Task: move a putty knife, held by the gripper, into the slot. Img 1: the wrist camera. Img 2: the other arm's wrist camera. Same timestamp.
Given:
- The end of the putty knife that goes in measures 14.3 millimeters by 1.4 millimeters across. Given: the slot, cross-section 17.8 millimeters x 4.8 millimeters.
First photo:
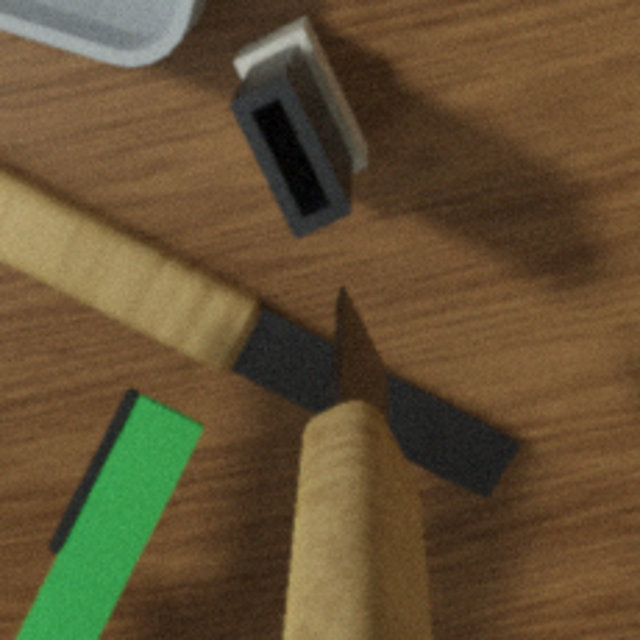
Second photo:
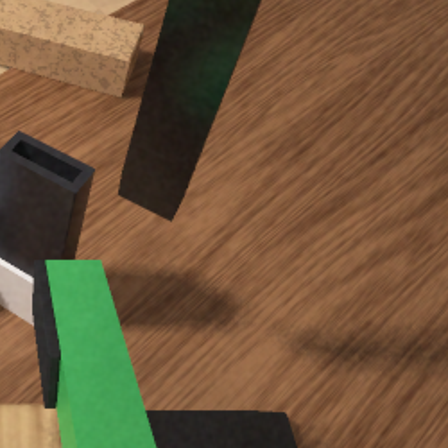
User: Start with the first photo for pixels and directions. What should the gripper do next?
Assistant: Shift the putty knife 11 mm to the left and 25 mm toward the top of the picture. Then slide it straight in.
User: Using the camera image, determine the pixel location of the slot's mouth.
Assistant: (291, 159)
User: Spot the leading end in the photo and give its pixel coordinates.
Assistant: (361, 324)
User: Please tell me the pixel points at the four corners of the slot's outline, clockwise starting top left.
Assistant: (250, 111), (279, 97), (331, 205), (303, 219)
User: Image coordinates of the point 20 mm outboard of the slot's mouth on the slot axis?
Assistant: (285, 185)
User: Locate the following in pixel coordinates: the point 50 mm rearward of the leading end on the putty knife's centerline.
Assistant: (361, 435)
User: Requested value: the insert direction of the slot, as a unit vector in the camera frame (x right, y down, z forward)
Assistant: [0.00, -0.38, 0.92]
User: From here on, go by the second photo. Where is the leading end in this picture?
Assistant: (144, 207)
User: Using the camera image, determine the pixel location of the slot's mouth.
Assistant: (46, 160)
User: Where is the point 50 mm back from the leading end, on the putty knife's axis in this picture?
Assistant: (205, 23)
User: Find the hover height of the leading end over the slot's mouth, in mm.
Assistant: 3 mm
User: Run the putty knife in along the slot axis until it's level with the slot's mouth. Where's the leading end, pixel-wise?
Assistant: (142, 214)
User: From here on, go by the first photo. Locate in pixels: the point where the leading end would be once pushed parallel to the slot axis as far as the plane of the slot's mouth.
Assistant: (361, 319)
